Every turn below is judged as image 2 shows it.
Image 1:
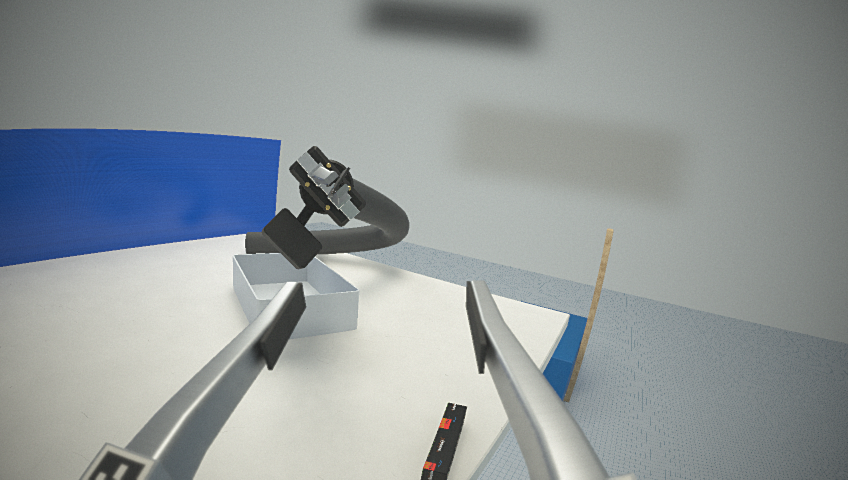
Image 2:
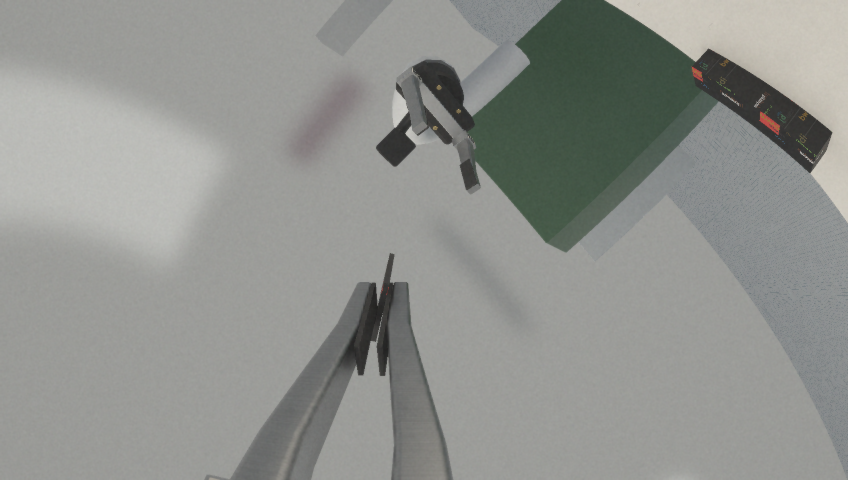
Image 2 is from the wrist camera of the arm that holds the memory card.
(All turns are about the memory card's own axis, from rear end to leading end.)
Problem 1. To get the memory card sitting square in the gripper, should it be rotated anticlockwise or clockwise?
anticlockwise
